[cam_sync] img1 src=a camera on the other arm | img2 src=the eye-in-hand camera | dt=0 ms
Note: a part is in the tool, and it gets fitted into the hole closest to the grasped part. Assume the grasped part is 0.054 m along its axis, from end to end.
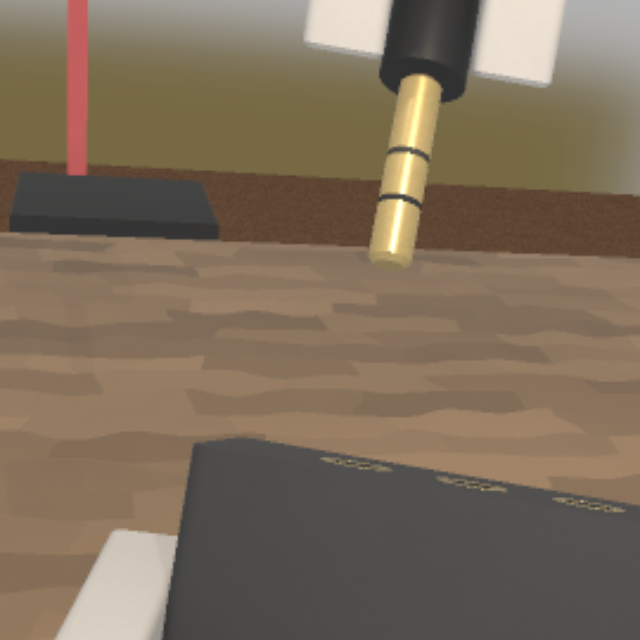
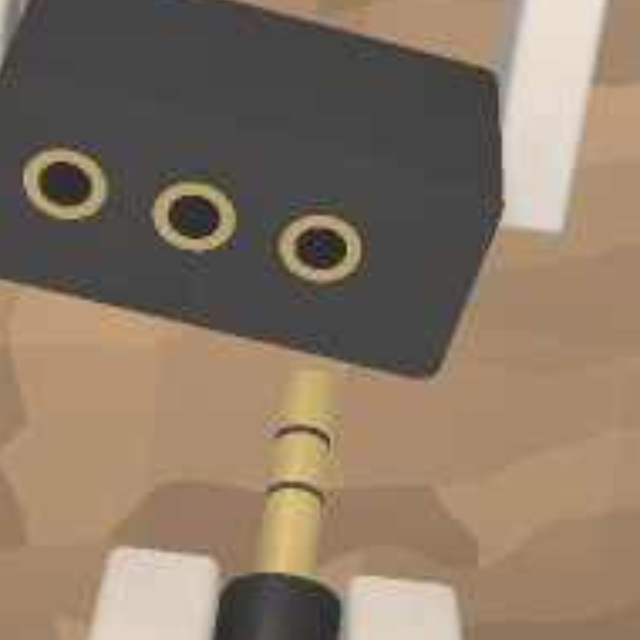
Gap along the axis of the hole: 29.4 mm
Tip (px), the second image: [310, 377]
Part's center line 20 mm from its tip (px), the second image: [291, 523]
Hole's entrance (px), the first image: [356, 464]
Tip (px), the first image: [388, 265]

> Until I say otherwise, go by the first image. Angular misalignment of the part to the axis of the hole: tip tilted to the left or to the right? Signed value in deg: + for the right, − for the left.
-1
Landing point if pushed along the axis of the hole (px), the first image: [355, 465]
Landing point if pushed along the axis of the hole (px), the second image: [324, 234]

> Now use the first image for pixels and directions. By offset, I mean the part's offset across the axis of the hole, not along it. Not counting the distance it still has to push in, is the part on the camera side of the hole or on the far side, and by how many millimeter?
On the camera side, 2.4 mm.

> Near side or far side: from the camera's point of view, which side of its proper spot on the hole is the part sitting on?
Near side
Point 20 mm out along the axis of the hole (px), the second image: [311, 342]

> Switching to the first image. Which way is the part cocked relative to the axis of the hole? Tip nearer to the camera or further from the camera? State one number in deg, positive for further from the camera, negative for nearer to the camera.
-15

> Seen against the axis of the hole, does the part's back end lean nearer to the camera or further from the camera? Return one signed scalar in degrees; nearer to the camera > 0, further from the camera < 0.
-15

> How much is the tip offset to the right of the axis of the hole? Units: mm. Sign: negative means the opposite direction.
-0.2
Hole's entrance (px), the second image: [320, 248]
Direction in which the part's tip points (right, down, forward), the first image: [-0.16, 0.96, -0.24]

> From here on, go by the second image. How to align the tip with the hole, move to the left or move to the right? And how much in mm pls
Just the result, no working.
0.4 mm left
